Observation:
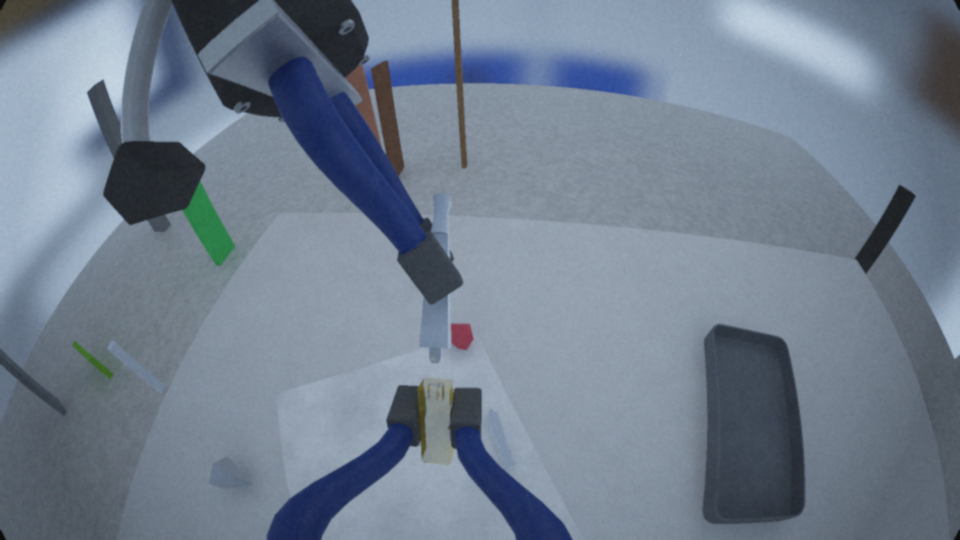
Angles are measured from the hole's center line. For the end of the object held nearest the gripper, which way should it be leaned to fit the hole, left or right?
left

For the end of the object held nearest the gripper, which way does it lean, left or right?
right

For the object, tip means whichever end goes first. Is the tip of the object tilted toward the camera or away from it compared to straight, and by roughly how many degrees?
Toward the camera, 16°

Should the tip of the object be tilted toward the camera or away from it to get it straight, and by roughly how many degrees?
Away from the camera, 16°

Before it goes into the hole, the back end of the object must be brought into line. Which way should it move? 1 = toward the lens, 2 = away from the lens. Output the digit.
1

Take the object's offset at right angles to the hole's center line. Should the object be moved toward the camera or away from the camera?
toward the camera

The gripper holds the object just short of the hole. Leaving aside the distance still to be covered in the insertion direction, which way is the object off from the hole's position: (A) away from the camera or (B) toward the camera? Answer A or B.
A
